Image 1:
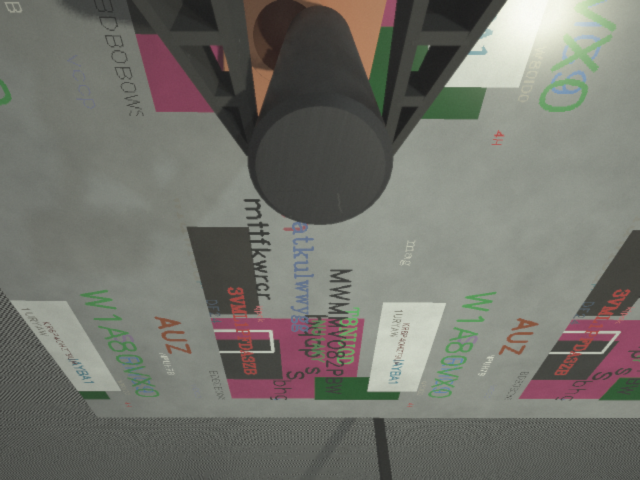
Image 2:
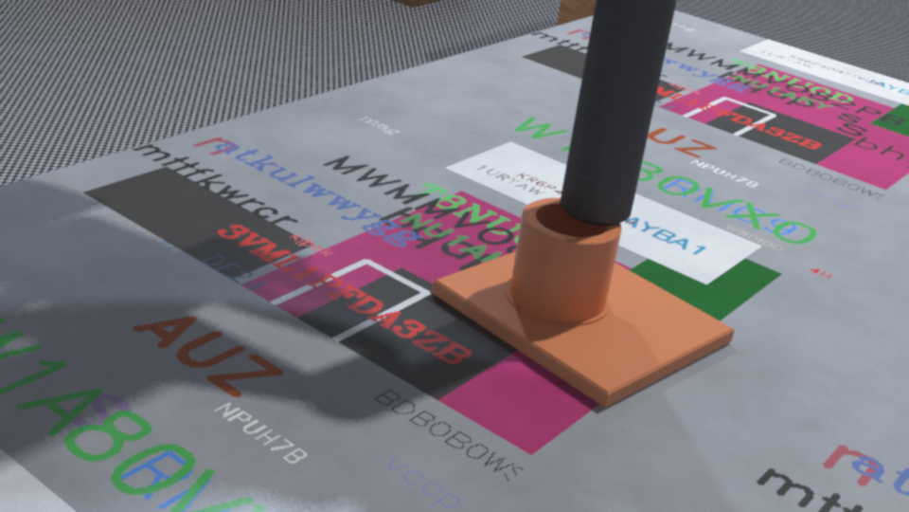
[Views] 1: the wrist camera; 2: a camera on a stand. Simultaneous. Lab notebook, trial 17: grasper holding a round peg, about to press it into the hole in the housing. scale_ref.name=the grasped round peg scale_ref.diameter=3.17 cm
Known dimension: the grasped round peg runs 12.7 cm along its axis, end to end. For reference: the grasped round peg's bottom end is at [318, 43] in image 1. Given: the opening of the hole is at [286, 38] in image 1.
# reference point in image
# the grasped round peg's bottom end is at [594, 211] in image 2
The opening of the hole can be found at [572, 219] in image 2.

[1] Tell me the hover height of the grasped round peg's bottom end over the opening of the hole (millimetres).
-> 0.2 mm
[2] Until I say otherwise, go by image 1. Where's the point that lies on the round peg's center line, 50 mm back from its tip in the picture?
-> [319, 72]
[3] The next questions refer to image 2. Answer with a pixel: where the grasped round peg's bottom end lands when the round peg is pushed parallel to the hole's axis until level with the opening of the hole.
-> [594, 211]
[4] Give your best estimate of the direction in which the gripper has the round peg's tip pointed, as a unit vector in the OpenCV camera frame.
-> [-0.12, 0.87, 0.47]
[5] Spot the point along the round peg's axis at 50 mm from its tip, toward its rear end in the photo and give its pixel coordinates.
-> [615, 104]
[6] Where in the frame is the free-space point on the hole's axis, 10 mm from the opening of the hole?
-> [576, 198]
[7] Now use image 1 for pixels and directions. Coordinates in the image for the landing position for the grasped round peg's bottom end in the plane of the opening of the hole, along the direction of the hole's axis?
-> [318, 43]
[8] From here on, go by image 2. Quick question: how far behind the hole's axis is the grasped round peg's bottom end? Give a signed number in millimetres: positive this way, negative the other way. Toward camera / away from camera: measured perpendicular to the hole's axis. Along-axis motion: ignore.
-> 12.5
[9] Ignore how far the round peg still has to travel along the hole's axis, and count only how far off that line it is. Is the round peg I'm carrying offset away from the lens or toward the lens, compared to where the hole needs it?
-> It's offset away from the lens.
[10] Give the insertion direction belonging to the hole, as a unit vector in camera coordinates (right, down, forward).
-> [-0.12, 0.87, 0.47]
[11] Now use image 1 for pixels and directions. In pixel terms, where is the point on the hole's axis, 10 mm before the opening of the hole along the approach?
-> [285, 43]
